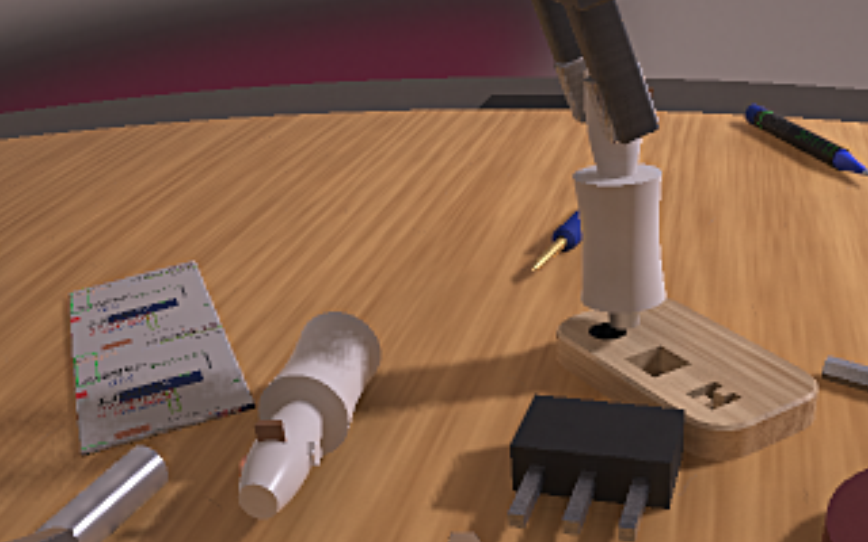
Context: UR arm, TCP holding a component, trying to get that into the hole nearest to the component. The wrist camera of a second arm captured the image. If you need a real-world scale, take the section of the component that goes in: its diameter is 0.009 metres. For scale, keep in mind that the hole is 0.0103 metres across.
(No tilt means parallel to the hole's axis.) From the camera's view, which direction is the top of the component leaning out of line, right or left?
Left

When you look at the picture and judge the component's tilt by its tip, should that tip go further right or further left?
The tip should go further left.

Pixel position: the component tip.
[624, 323]

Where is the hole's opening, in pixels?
[607, 331]

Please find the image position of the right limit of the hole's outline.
[625, 331]

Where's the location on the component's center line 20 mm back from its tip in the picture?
[621, 256]

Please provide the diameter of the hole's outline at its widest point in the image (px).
36

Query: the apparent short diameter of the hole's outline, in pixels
16

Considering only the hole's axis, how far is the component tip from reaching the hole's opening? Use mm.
2.2 mm

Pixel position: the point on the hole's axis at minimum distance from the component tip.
[607, 324]

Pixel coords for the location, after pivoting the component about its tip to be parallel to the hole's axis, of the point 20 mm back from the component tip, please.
[624, 257]
